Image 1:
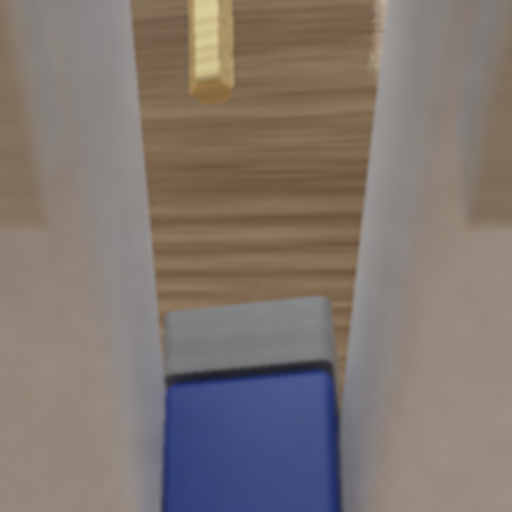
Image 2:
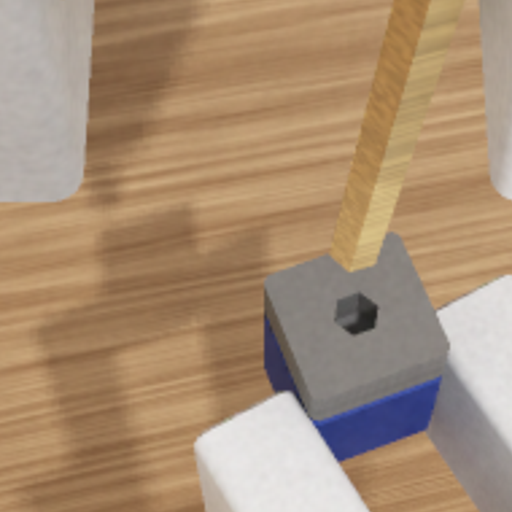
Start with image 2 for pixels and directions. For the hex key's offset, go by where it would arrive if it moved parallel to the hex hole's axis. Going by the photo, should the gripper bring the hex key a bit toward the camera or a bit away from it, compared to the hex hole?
A bit away from the camera, 5.3 mm.

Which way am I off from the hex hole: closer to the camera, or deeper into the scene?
Closer to the camera.

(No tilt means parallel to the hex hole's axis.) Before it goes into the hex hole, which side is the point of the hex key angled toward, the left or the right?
It's angled toward the left.

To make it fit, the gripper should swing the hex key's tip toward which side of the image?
Right

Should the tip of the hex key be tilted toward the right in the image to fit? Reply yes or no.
yes

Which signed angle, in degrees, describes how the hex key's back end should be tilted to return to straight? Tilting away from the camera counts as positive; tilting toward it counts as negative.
+5.4°

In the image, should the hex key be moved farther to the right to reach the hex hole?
Yes

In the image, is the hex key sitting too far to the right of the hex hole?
No

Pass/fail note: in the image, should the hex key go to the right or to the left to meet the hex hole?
To the right
